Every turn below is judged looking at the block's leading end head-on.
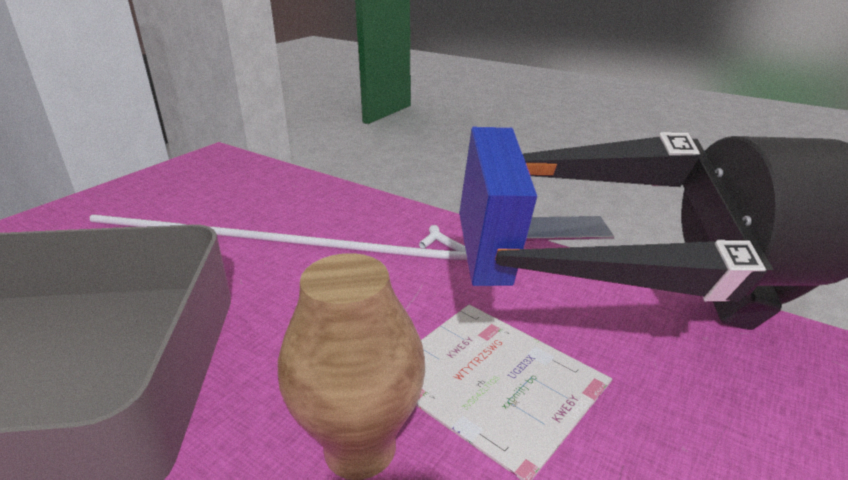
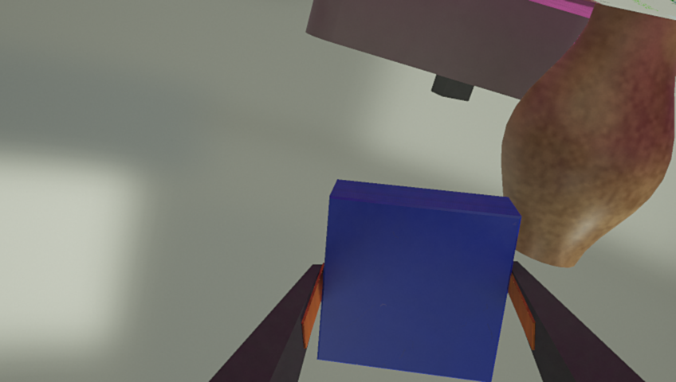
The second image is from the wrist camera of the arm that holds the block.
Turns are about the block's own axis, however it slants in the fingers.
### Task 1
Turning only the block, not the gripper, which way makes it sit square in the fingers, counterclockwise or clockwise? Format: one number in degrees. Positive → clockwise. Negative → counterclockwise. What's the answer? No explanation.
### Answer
8
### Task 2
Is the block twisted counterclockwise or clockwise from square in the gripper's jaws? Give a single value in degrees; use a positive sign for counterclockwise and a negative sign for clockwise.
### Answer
8
